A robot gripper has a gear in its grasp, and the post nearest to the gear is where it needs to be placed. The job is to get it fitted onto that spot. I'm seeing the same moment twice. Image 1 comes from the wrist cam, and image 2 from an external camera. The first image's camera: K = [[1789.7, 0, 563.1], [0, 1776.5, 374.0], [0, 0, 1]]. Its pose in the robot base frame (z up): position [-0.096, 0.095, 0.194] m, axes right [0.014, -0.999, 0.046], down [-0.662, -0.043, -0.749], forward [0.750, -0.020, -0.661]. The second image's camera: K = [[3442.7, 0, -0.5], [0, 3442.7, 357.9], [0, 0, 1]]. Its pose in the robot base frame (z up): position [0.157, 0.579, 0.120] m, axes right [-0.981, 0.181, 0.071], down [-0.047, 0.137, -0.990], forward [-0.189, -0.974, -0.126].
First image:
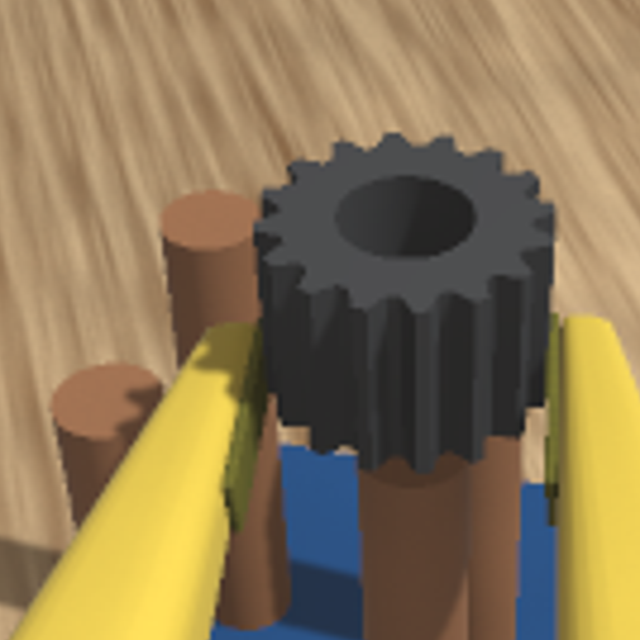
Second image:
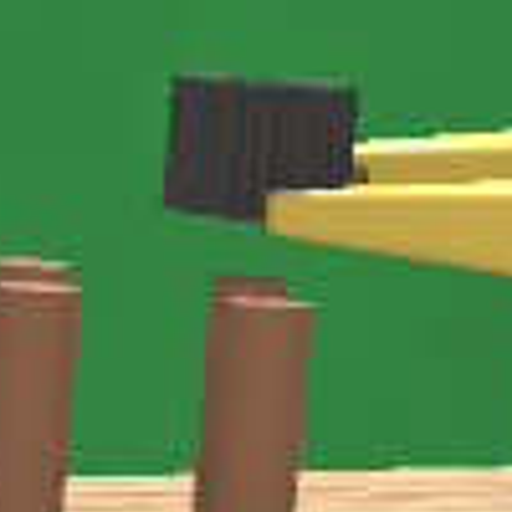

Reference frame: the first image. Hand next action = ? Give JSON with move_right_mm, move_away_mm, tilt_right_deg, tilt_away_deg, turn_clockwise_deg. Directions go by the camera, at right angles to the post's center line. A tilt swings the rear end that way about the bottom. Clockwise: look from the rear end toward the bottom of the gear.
{"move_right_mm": 0.4, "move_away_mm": -0.1, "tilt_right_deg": 0, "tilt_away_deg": 0, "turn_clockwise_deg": 0}

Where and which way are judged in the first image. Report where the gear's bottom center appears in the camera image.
(408, 376)

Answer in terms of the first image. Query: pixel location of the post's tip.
(413, 447)

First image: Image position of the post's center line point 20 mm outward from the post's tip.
(411, 289)

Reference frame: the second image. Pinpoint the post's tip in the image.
(249, 278)

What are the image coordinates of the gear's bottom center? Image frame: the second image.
(254, 213)

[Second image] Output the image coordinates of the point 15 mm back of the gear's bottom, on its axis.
(263, 108)

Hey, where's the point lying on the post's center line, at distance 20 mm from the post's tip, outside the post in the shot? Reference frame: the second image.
(260, 138)

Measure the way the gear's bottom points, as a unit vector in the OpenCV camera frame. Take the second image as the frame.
[-0.07, 0.99, 0.13]

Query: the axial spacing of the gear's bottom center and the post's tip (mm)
9.3 mm

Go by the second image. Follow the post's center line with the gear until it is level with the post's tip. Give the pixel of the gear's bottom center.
(249, 278)

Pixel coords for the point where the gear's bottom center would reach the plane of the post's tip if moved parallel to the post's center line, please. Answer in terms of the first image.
(409, 446)
